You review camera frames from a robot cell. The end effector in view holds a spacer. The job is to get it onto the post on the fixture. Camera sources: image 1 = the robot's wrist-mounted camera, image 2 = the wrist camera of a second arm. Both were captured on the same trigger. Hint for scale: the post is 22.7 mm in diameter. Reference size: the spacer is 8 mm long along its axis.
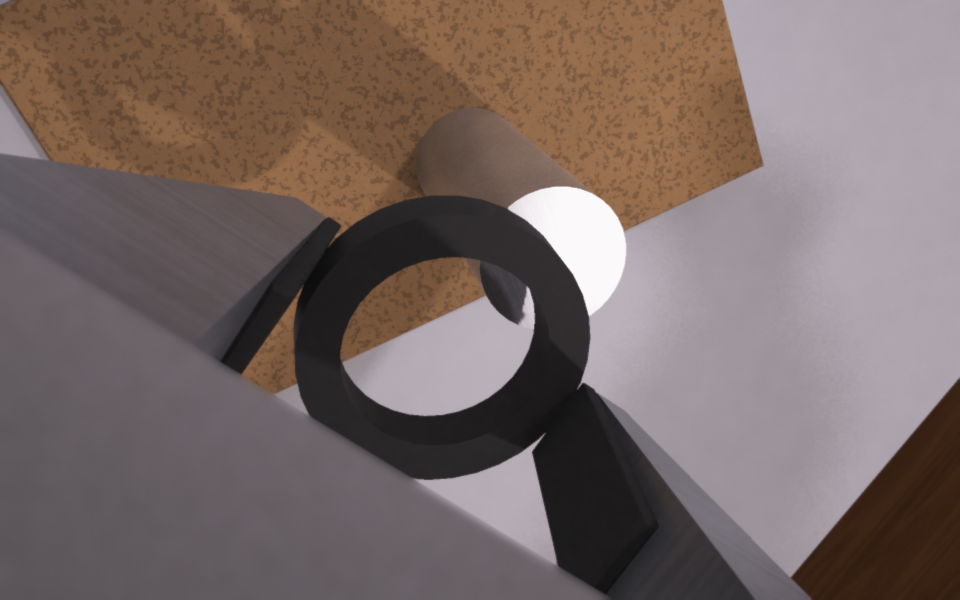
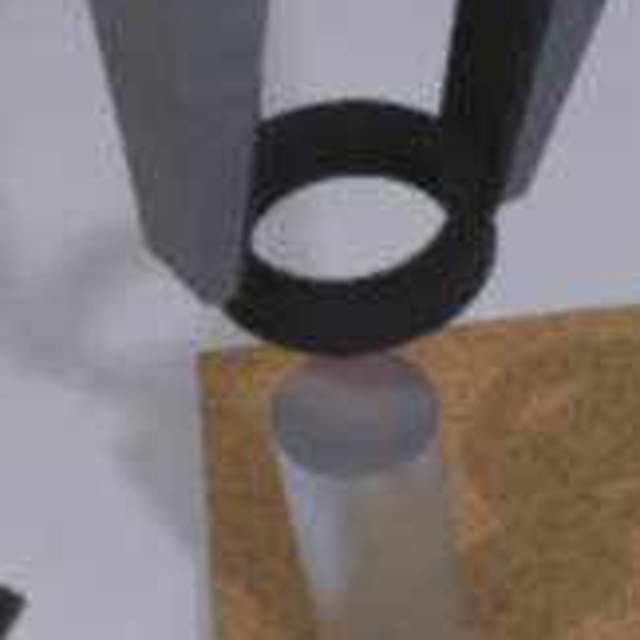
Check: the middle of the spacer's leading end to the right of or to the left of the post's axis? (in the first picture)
left
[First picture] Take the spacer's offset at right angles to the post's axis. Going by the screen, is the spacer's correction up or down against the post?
The correction is up on the screen.
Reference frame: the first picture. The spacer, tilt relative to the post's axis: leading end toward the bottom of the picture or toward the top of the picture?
up
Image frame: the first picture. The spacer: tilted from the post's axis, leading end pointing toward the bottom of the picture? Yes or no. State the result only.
no
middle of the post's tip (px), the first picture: (553, 260)
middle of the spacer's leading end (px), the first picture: (437, 329)
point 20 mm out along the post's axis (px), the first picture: (599, 314)
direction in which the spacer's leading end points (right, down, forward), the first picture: [-0.21, -0.42, 0.89]
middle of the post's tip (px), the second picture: (355, 411)
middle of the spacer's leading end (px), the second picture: (350, 249)
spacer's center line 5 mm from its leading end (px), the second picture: (345, 218)
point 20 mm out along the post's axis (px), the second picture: (335, 295)
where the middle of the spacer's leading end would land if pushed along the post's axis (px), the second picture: (358, 298)
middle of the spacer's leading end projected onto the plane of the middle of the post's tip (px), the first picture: (426, 305)
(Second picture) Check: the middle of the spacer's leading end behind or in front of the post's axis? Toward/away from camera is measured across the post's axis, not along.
behind
